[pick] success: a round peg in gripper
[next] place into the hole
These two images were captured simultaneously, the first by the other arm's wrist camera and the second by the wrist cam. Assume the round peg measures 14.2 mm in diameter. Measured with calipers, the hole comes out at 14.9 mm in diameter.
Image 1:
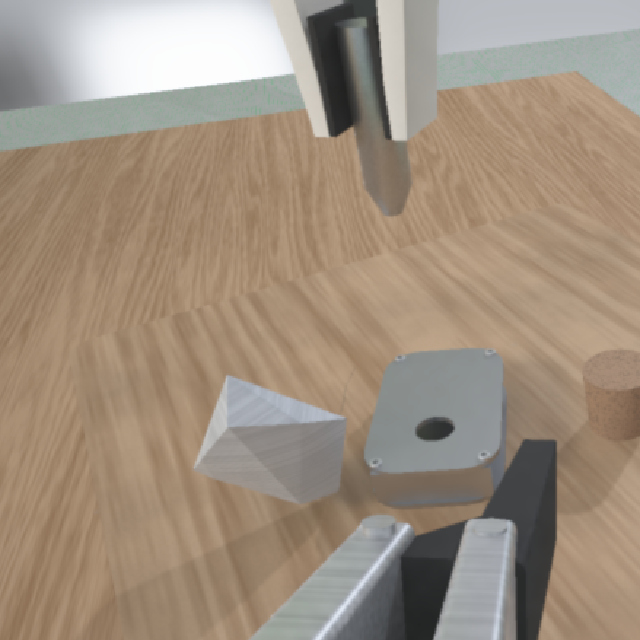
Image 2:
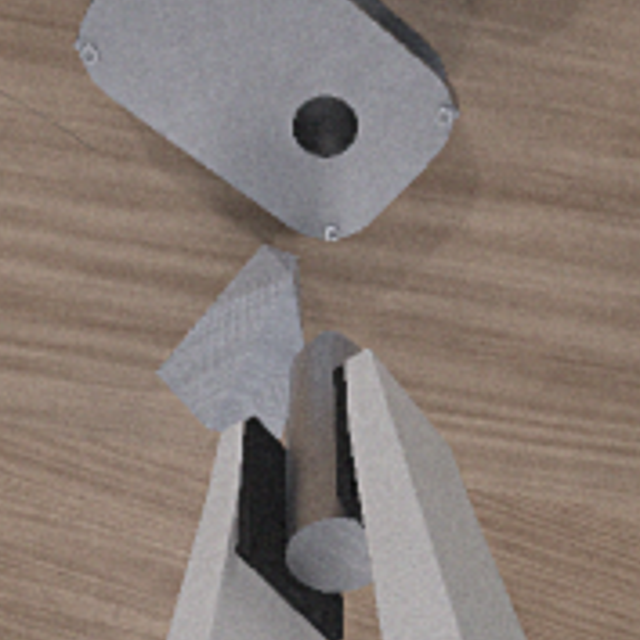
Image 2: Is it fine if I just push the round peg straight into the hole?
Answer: Not yet. Swing the round peg's rear end 2 degrees away from the camera, pivoting on its tip. Then guide it straight in.
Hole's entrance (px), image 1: [435, 428]
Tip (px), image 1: [392, 212]
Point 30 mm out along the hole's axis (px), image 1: [421, 360]
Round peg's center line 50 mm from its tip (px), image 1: [363, 29]
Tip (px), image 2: [331, 346]
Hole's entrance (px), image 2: [325, 127]
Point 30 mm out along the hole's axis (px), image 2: [327, 192]
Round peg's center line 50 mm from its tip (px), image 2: [337, 548]
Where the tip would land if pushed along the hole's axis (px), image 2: [325, 127]
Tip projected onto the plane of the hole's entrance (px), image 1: [435, 428]
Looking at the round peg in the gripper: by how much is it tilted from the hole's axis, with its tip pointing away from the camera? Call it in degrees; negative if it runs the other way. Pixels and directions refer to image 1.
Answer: -1
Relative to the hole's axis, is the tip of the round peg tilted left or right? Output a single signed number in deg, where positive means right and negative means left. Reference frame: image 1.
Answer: -2
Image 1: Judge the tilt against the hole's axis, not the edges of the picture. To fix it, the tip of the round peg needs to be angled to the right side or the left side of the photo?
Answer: It needs to be angled to the right side.
